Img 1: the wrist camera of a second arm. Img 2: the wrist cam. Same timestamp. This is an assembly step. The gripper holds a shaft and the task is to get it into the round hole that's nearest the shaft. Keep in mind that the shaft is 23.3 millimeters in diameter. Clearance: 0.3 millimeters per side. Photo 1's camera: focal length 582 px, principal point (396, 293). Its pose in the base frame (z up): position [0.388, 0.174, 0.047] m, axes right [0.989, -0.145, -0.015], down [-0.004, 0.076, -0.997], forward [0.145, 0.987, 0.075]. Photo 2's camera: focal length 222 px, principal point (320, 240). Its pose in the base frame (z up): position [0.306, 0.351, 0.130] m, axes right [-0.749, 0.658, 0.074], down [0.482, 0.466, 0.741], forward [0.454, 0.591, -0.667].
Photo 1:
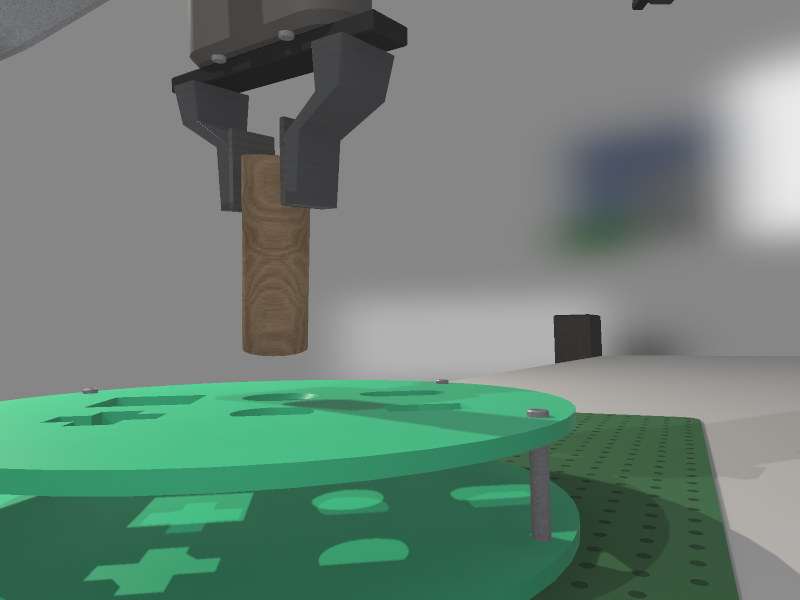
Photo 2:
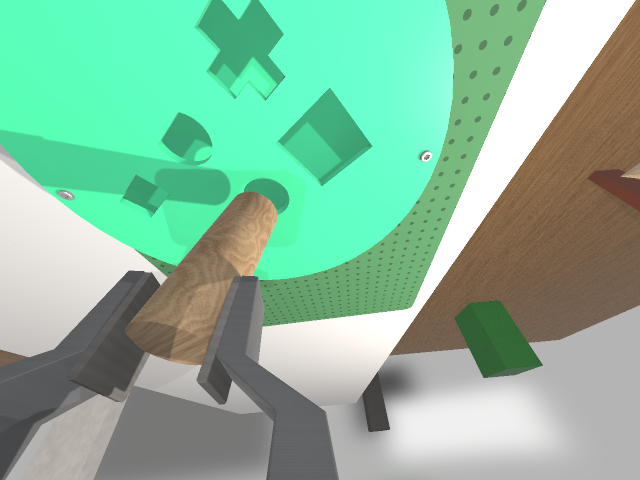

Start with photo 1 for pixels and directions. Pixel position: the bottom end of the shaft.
(275, 347)
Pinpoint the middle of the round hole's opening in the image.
(280, 396)
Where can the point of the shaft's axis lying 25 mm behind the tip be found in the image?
(275, 279)
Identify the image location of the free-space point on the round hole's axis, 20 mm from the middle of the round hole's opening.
(280, 342)
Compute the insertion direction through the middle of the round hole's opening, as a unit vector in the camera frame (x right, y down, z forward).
[0.01, 1.00, -0.07]
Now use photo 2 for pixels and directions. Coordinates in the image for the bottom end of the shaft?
(254, 212)
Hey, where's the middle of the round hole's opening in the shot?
(264, 198)
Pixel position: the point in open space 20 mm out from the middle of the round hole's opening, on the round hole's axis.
(261, 222)
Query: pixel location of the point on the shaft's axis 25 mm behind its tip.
(234, 244)
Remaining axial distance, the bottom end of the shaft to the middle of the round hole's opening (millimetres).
18 mm
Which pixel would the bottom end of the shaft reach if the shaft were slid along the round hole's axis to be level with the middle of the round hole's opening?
(258, 191)
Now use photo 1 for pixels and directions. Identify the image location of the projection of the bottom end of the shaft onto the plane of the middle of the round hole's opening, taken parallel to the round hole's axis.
(275, 398)
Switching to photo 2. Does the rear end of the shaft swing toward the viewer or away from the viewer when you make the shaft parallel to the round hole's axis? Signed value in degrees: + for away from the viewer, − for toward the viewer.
6
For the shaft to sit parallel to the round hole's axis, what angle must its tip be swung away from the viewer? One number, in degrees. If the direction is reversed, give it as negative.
-6
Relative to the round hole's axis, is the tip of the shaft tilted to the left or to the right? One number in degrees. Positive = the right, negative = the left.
12
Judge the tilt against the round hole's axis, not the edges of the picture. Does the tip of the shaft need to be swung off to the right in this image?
No.
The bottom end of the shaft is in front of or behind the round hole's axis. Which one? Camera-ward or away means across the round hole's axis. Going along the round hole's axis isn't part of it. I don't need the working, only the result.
In front
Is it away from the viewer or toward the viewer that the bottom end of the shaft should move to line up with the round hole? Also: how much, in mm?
4 mm away
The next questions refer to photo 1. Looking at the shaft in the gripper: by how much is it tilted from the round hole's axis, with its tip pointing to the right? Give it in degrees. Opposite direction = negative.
-1
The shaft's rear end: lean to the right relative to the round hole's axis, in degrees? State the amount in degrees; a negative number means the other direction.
1
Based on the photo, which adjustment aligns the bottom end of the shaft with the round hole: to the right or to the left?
Right
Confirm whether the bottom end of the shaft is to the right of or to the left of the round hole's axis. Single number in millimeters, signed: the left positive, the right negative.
2
